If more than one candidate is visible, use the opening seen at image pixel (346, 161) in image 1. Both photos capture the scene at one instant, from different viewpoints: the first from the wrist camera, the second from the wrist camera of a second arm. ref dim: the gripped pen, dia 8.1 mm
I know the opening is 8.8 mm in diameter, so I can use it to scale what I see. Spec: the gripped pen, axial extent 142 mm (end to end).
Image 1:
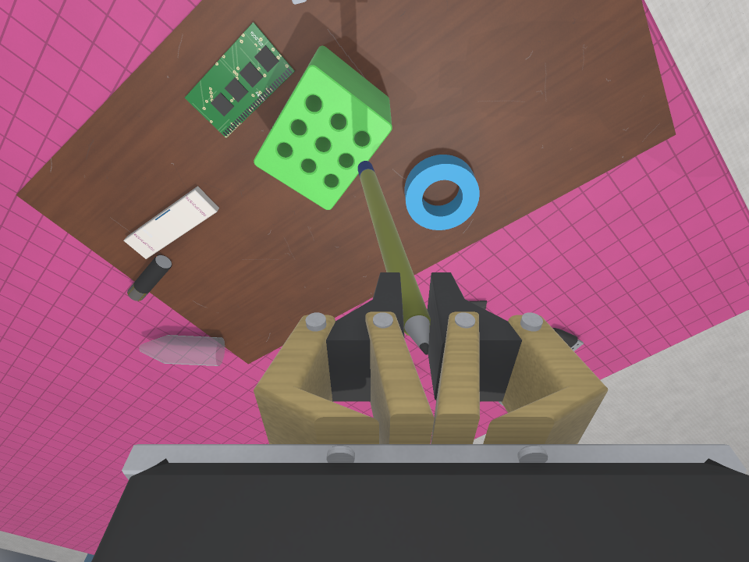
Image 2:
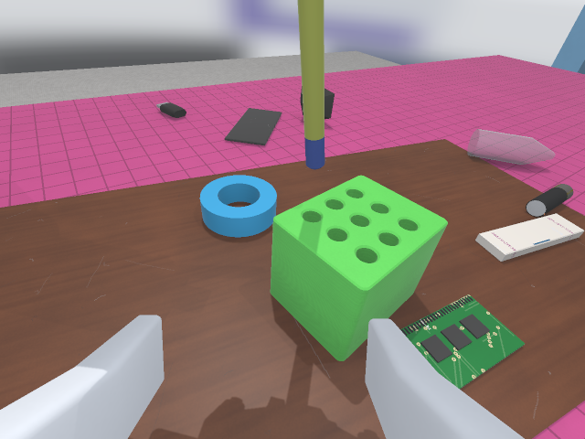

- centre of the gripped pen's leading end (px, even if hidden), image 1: [365, 167]
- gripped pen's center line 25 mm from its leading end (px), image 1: [370, 184]
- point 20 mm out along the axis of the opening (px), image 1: [344, 176]
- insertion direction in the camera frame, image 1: [0.00, -0.63, 0.78]
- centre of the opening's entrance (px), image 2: [334, 203]
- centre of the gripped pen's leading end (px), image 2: [315, 165]
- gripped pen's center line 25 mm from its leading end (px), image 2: [313, 109]
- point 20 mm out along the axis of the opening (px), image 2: [341, 166]
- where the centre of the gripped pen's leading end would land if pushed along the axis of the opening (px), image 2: [310, 205]
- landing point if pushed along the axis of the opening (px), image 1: [365, 151]
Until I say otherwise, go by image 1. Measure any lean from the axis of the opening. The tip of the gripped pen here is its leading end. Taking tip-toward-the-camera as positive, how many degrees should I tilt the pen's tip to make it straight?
6 degrees
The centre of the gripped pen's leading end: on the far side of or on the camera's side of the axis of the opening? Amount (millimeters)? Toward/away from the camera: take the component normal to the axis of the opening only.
6.8 mm to the camera's side
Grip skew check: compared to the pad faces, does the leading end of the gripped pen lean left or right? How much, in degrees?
7 deg left
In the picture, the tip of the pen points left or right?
left
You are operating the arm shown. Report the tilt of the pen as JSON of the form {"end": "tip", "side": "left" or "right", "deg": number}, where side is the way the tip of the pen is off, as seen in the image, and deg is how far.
{"end": "tip", "side": "left", "deg": 7}
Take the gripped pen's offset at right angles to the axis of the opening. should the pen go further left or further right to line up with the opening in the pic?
further left
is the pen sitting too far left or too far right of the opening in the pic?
too far right
